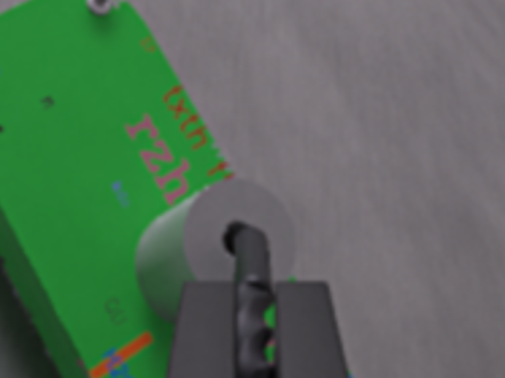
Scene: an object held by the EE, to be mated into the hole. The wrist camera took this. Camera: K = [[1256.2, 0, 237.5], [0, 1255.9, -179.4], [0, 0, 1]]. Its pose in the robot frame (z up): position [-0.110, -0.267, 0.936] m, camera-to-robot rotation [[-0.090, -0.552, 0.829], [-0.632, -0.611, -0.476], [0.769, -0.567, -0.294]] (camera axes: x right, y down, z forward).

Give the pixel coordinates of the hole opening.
(240, 240)

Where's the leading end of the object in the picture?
(251, 243)

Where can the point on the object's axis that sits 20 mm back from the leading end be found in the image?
(253, 286)

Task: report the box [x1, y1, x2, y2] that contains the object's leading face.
[238, 229, 264, 256]

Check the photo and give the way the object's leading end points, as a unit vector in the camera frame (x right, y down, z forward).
[0.00, 0.09, 1.00]

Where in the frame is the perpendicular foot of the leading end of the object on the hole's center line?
(250, 235)

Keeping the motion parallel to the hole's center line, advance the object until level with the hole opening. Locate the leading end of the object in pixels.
(241, 248)

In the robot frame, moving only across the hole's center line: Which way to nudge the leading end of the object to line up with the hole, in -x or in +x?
+x

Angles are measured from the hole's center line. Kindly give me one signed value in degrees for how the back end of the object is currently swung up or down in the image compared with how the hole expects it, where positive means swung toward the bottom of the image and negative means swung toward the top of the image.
+12°

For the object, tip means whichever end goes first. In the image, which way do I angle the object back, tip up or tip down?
Tip down

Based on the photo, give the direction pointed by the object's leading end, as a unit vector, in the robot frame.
[0.78, -0.53, -0.34]

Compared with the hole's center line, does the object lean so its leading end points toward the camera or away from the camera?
away

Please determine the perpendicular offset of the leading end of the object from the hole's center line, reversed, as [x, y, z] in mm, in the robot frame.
[0.9, 0.4, 0.3]

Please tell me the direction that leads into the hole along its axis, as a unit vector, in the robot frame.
[0.44, -0.42, -0.79]

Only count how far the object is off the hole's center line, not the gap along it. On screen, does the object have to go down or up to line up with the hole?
Up

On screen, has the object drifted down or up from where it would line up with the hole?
Down

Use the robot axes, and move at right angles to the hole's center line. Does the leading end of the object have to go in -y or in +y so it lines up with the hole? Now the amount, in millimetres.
0.4 mm +y

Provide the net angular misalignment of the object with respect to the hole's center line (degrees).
33
